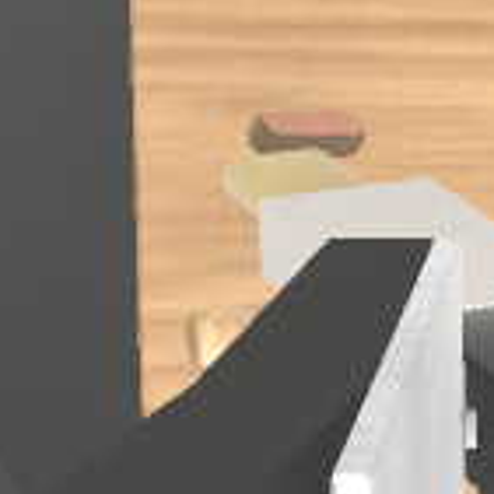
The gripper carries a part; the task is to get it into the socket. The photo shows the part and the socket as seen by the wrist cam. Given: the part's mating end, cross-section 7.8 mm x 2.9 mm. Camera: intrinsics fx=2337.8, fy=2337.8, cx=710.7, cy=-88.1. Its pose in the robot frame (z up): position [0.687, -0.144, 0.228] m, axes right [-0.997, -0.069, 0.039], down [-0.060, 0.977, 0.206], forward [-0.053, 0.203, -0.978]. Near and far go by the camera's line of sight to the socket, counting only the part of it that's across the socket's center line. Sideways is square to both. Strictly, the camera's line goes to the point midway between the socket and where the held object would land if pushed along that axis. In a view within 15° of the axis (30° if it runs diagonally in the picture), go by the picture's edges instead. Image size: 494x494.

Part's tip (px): (276, 171)
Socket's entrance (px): (306, 134)
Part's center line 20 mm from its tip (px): (376, 248)
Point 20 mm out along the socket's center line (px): (264, 206)
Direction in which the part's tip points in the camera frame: [-0.48, -0.14, 0.87]
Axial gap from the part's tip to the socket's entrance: 4 mm
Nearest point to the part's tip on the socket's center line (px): (298, 148)
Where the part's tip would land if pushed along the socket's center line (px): (284, 157)
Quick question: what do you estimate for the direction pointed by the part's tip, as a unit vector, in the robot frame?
[0.44, 0.07, -0.90]
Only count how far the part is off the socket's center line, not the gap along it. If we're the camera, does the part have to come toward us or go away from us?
toward us
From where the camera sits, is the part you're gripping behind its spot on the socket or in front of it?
Behind
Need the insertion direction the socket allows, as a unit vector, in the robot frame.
[0.00, 0.07, -1.00]
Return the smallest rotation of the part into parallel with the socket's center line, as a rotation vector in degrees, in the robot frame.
[0, 26, 2]
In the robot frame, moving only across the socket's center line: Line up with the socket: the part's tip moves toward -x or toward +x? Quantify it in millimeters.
-x, 1 mm
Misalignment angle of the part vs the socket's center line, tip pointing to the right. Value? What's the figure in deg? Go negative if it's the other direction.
-23
